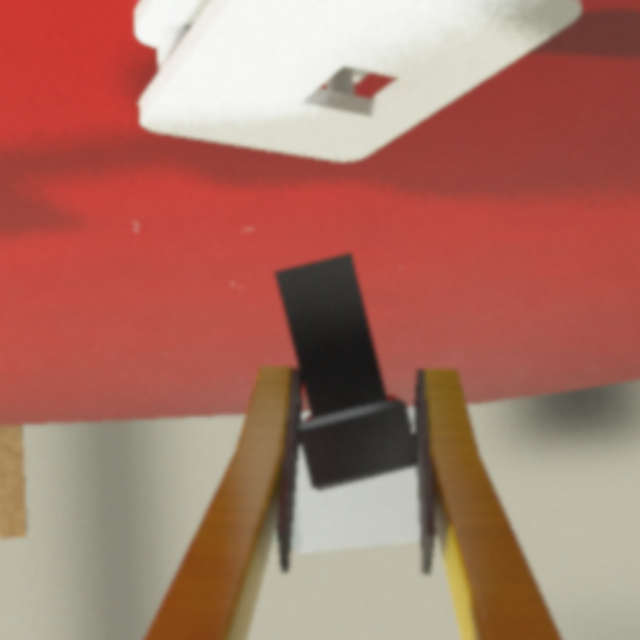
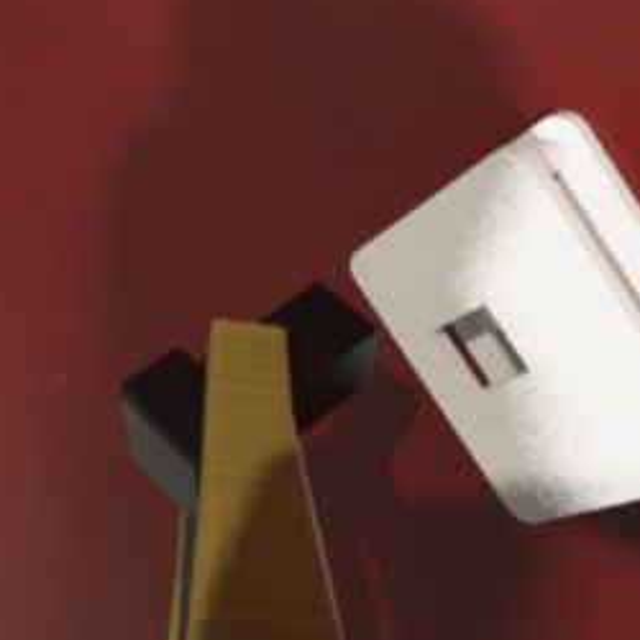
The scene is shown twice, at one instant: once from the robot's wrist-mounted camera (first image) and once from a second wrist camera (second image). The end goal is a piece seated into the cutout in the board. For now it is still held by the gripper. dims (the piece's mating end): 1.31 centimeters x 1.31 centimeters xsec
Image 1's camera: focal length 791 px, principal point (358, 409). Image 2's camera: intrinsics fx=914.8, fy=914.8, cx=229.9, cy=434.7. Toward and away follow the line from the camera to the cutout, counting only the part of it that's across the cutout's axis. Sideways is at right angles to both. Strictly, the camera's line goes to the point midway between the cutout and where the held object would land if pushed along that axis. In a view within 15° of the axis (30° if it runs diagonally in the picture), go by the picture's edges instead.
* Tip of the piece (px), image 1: (314, 266)
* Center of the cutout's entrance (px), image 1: (358, 93)
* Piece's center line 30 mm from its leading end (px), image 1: (356, 436)
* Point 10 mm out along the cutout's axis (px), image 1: (362, 156)
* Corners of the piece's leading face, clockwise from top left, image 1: (273, 271), (351, 251), (350, 261), (280, 279)
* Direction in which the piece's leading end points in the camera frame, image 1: [-0.24, -0.97, -0.06]
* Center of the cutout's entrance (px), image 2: (478, 351)
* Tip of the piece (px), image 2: (344, 332)
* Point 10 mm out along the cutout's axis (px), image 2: (447, 379)
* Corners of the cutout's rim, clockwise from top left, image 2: (430, 332), (485, 303), (530, 372), (472, 396)
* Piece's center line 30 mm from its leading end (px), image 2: (196, 438)
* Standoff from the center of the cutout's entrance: 23.4 mm
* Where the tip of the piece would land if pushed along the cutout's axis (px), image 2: (428, 270)
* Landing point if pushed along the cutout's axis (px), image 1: (306, 131)

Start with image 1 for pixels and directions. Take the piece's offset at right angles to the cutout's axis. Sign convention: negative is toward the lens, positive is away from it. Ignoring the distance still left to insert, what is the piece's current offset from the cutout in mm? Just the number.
13.8

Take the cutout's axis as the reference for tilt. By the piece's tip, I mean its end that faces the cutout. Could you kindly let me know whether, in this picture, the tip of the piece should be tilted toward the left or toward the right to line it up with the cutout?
The tip should be tilted toward the right.

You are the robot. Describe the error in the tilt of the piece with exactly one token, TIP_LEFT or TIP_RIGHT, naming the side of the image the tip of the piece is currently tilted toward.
TIP_LEFT

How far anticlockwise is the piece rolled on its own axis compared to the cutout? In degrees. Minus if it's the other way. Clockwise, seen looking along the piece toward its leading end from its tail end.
+32

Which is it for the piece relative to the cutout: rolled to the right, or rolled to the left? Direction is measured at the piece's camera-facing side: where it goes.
Left

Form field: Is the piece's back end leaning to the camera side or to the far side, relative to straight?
The back end leans 6° to the far side.

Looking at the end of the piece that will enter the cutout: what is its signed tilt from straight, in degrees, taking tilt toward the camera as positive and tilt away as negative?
6°
